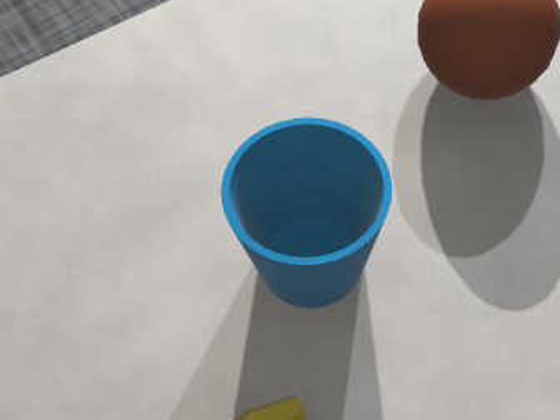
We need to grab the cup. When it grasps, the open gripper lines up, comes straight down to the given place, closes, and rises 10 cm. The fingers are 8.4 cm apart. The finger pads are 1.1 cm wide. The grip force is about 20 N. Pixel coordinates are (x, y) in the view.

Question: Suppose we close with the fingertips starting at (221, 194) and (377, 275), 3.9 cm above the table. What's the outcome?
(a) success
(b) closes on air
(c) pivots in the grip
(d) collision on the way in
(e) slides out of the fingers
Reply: a
